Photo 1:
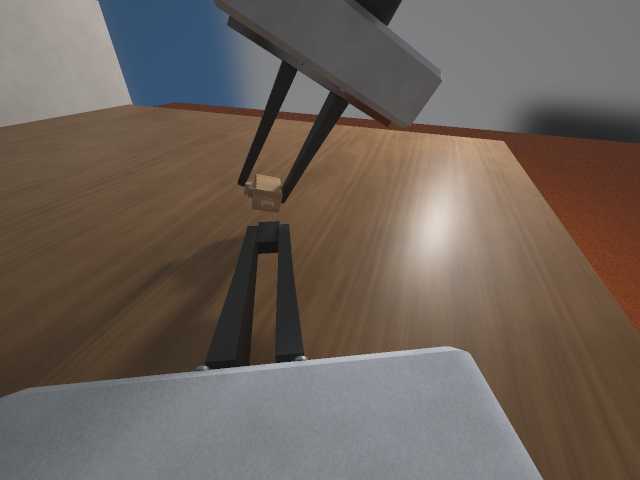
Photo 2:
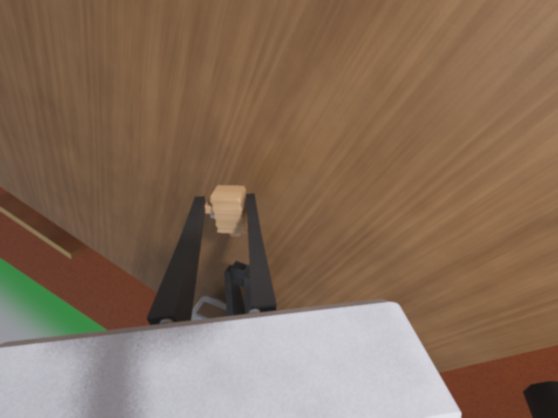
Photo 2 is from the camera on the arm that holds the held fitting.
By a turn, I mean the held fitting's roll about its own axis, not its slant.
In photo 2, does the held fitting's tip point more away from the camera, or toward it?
Away
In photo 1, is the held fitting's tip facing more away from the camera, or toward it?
Toward
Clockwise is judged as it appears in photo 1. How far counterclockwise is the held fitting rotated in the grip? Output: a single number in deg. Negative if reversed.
14.0
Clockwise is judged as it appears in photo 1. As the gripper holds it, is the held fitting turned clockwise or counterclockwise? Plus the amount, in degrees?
14.0 degrees counterclockwise
